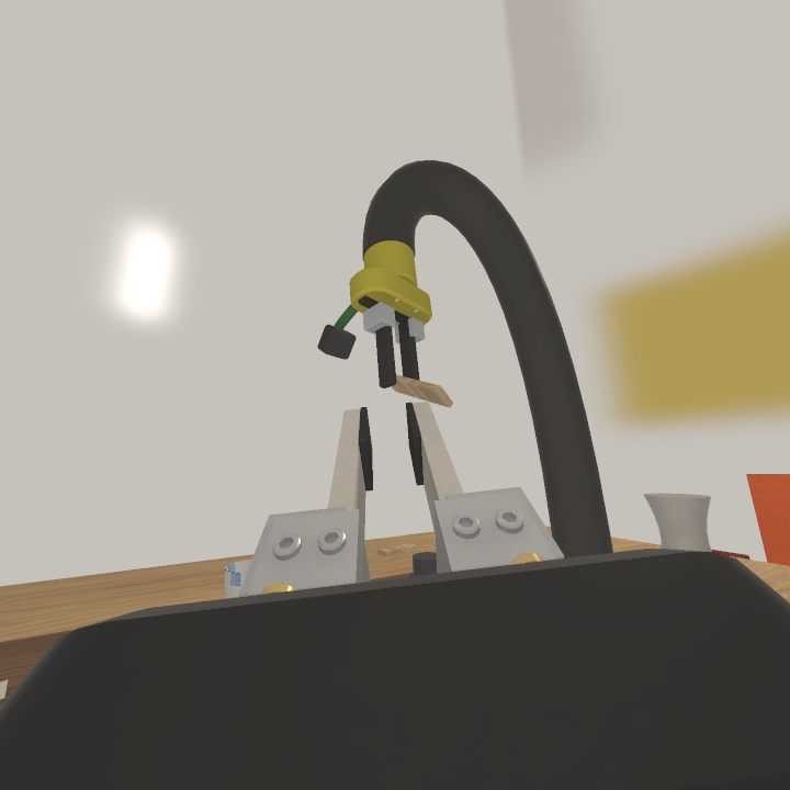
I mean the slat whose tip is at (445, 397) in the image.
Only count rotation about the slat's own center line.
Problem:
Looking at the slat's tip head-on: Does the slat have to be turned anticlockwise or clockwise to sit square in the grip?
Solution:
Anticlockwise
